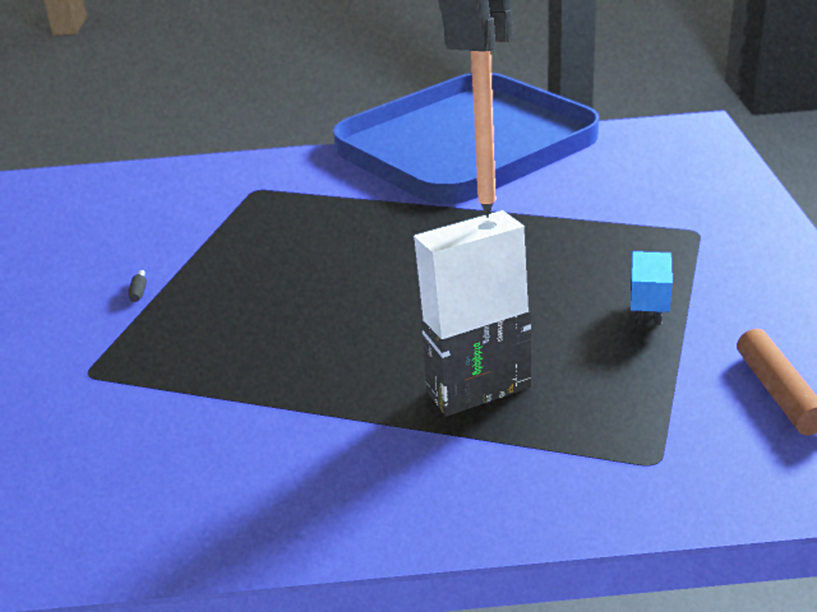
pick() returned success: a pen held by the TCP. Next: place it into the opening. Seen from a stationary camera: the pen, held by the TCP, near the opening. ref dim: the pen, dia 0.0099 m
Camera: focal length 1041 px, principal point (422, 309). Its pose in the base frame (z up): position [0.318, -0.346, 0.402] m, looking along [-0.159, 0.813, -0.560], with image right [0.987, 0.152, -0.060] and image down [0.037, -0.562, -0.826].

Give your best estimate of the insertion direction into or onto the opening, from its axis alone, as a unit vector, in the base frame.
[0.05, -0.07, -1.00]
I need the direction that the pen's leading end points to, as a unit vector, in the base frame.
[0.01, 0.03, -1.00]
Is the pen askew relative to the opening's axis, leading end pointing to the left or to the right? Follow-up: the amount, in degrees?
left, 1°
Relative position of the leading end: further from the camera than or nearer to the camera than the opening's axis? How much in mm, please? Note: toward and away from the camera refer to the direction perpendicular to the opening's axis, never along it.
further, 1.6 mm
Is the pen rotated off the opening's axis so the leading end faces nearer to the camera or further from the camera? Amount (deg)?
further, 6°
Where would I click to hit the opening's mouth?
(486, 225)
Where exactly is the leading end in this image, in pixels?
(487, 218)
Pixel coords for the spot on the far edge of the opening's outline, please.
(485, 221)
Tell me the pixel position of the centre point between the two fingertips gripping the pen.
(479, 43)
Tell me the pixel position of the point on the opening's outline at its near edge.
(486, 229)
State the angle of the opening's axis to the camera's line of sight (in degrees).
65°
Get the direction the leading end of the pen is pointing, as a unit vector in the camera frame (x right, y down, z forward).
[0.07, 0.81, 0.58]
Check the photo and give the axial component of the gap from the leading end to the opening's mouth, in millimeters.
3.5 mm
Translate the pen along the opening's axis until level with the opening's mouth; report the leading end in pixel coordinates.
(488, 224)
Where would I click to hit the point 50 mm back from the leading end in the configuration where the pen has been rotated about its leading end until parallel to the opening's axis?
(481, 134)
